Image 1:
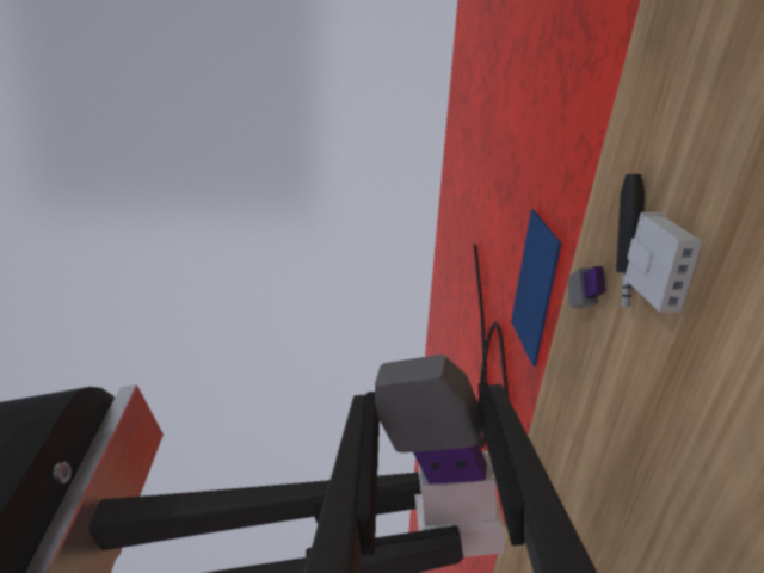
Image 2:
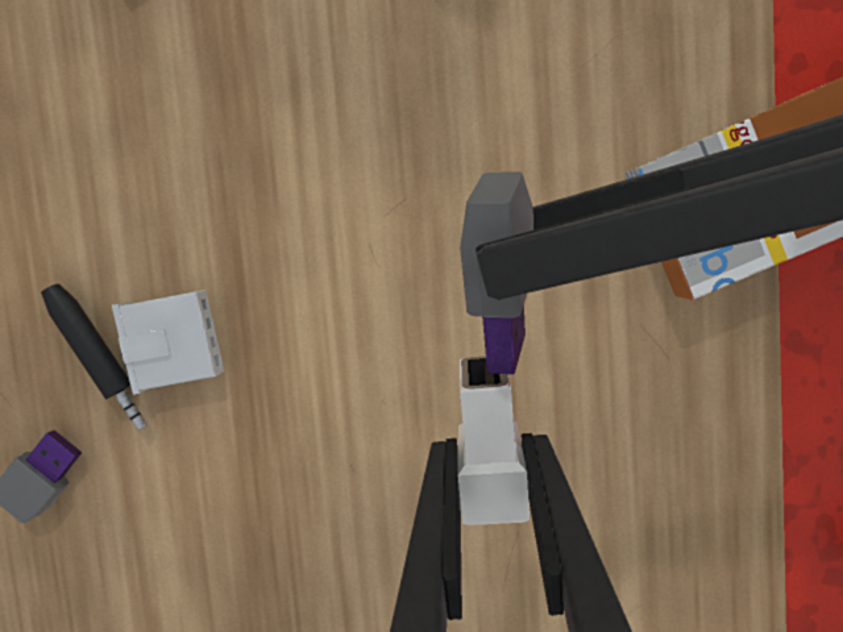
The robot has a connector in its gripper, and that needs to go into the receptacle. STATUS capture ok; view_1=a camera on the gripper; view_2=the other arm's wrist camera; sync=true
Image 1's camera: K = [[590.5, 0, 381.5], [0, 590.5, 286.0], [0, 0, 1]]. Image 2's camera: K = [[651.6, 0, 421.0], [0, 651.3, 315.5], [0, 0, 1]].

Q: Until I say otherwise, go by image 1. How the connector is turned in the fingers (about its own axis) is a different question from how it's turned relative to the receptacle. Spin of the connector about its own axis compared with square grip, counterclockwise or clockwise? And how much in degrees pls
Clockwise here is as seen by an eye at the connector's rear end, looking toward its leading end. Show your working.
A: Across its leading end, its midline runs from [430, 476] to [486, 472]
Square in the fingers, that would run from [430, 481] to [486, 466]
So it's rolled about 13° clockwise
=> clockwise, 13 degrees
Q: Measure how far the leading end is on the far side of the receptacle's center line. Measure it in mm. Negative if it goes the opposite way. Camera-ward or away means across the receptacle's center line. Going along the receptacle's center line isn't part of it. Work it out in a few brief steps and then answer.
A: Image 1: leading end at [458, 474], receptacle at [455, 467]
Image 2: leading end at [507, 353], receptacle at [483, 371]
Let g be the gap along the axis, d the offset away from image 1's camera, and s the offset to the right in image 1
s ≈ 0.4 mm
In image 1 it looks -1.3 mm out along the axis: 0.66 g + 0.75 d = -1.3
In image 2 it looks 2.6 mm out along the axis: 0.94 g + 0.03 d + 0.35 s = 2.6
Solving: g = 2.7 mm, d = -4.2 mm
=> -4.2
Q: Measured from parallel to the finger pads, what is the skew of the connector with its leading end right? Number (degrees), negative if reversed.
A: 15
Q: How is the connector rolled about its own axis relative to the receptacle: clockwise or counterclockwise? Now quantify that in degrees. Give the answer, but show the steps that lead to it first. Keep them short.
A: Across its leading end, its midline runs from [430, 476] to [486, 472]
Matched to the receptacle, that would run from [430, 482] to [486, 465]
So it's rolled about 15° clockwise
=> clockwise, 15 degrees
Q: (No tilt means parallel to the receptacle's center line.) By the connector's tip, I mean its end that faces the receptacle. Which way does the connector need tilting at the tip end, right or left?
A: Left
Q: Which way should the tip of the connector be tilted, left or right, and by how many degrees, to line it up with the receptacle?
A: Left, 15 degrees
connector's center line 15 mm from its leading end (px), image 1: [434, 423]
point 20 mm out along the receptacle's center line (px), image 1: [451, 396]
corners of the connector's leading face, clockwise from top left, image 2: [500, 333], [525, 334], [514, 375], [486, 373]
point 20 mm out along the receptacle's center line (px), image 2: [474, 254]
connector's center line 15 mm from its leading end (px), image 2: [501, 273]
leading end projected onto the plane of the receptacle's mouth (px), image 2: [508, 369]
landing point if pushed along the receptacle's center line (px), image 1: [458, 483]
